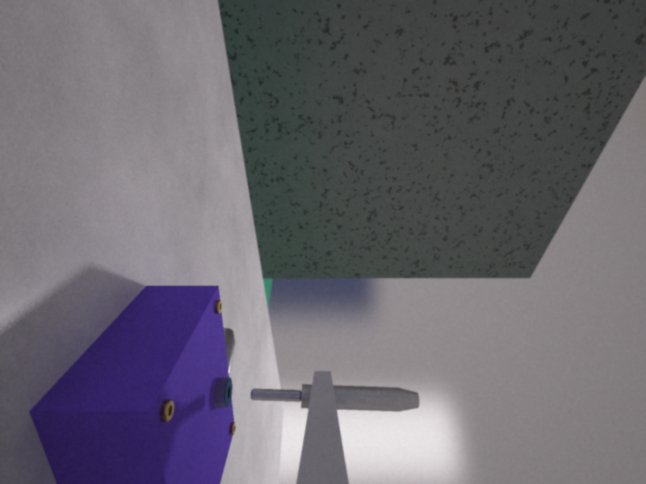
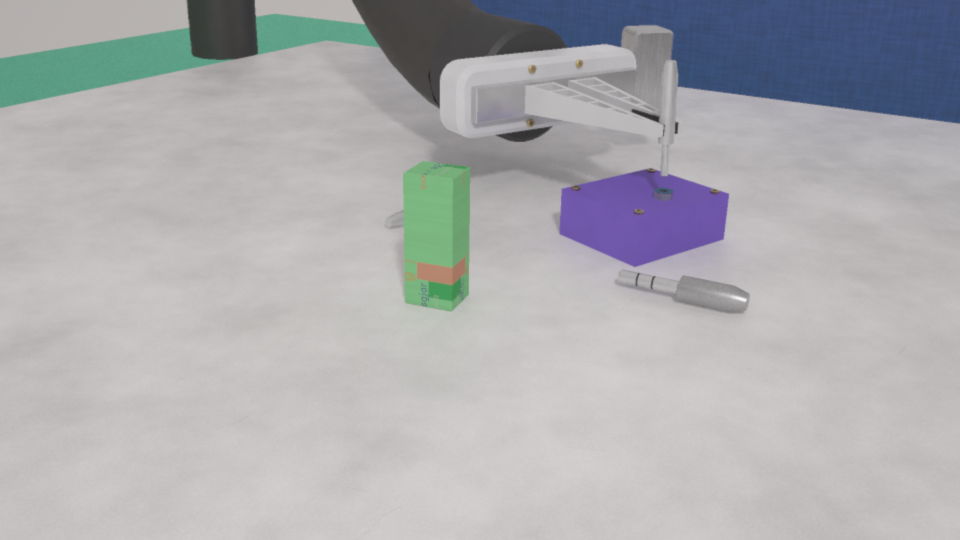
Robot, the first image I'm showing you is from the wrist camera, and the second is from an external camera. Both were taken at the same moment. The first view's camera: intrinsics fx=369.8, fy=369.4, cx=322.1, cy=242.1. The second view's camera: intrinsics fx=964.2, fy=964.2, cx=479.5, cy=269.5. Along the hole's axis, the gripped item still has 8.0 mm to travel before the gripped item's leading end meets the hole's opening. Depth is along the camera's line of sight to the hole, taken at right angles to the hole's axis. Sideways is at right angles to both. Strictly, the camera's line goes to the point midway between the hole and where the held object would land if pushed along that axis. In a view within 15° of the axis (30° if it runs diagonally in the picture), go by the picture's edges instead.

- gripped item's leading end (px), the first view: (251, 394)
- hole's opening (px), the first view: (228, 392)
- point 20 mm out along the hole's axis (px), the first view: (284, 392)
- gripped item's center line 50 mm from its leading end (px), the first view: (390, 399)
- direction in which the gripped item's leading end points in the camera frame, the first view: [-1.00, -0.04, -0.01]
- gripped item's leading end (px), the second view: (663, 176)
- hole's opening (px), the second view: (663, 190)
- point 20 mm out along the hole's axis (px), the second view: (667, 153)
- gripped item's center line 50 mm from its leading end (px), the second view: (669, 80)
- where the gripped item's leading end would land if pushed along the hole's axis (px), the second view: (662, 190)
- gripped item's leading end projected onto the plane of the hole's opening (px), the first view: (228, 394)

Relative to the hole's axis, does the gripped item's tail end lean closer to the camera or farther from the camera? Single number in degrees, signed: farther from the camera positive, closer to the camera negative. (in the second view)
-2

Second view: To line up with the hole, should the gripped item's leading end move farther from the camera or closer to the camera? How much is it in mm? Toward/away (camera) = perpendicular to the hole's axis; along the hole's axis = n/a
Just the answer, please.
0 mm

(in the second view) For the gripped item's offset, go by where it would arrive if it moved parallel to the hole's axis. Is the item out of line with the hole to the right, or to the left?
left

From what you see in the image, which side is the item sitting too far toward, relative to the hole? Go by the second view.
The left

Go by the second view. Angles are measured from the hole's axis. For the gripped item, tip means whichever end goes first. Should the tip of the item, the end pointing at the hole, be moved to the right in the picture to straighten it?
No

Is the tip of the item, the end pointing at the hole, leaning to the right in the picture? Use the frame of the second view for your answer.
Yes

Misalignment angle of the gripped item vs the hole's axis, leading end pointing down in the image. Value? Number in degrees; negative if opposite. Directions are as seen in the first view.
-2

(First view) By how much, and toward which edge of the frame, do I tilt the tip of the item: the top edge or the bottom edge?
2° toward the bottom edge
